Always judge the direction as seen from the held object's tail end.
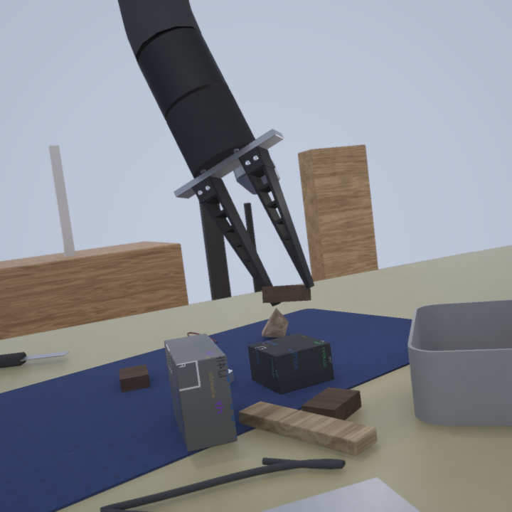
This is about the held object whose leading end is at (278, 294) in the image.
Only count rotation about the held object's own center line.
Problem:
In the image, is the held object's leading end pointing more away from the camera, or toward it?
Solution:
Toward
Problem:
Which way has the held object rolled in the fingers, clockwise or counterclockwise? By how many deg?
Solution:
23° counterclockwise
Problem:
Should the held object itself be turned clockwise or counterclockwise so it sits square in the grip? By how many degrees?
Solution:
23° clockwise
